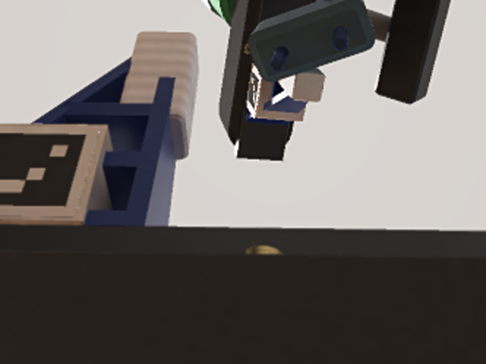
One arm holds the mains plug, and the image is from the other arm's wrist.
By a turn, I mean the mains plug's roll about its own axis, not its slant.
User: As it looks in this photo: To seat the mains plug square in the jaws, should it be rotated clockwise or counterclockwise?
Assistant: clockwise
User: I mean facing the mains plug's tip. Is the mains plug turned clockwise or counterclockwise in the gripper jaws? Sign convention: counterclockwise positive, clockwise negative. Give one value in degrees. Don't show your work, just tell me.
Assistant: 29.7
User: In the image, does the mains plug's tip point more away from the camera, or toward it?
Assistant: toward
